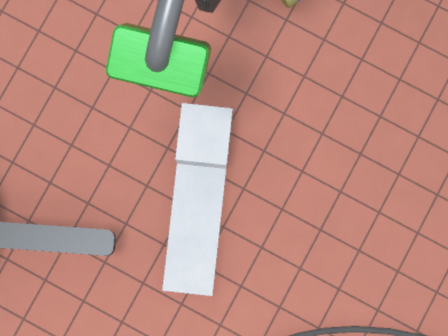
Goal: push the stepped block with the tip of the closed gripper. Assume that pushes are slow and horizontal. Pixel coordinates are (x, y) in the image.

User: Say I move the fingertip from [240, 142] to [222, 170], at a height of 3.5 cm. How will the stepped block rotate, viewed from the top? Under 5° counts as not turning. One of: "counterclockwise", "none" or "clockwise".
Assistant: none
